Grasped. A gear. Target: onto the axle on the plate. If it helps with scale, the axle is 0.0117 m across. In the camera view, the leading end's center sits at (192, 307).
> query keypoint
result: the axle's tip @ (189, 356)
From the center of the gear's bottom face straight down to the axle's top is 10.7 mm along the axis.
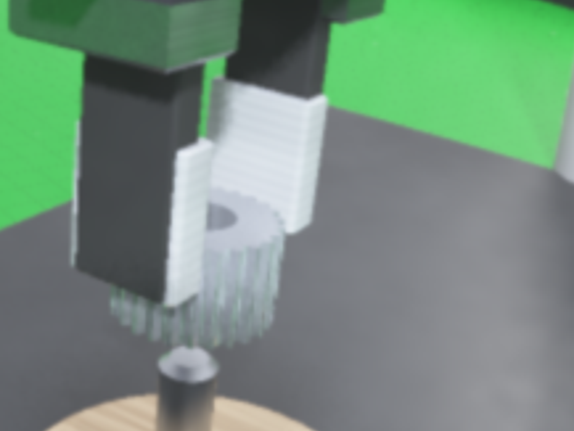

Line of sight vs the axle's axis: 58°
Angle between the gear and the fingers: 0°
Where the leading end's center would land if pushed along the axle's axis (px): (188, 354)
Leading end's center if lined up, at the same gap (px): (193, 309)
